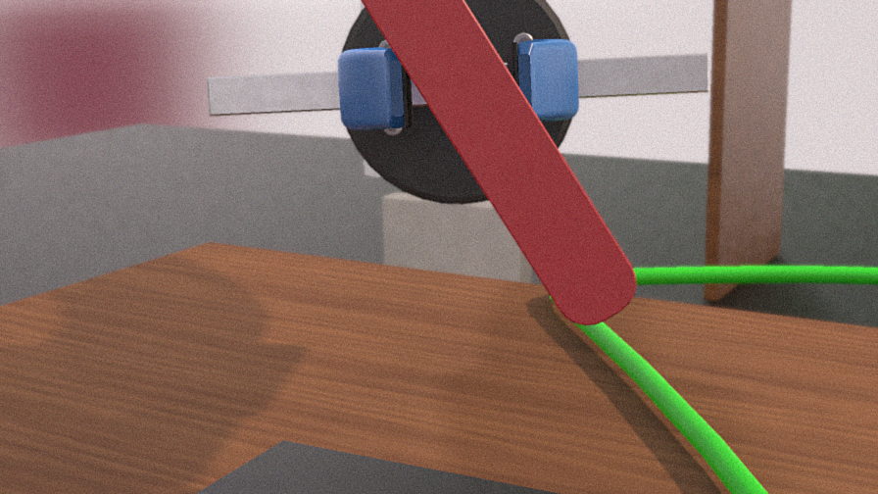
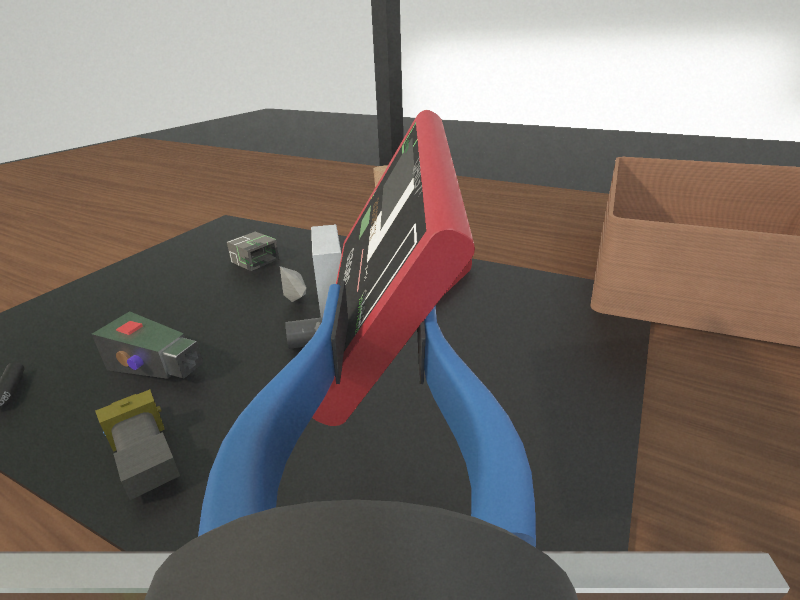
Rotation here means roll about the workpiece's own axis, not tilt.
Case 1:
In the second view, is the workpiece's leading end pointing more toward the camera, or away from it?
away
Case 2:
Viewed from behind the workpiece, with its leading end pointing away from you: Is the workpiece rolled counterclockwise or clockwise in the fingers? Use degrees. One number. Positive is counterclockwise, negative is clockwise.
-30
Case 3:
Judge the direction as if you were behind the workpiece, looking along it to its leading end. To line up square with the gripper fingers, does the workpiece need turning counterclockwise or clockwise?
counterclockwise
